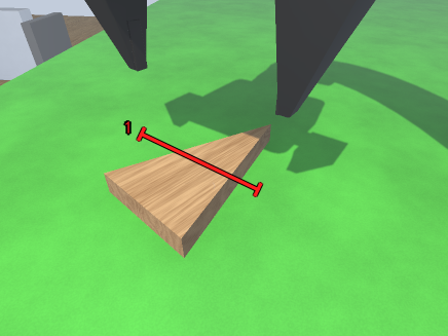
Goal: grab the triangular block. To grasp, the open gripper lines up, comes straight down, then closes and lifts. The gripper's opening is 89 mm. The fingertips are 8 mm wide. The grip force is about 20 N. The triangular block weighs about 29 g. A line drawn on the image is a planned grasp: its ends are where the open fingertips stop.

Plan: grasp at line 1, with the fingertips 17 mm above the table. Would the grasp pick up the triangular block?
No
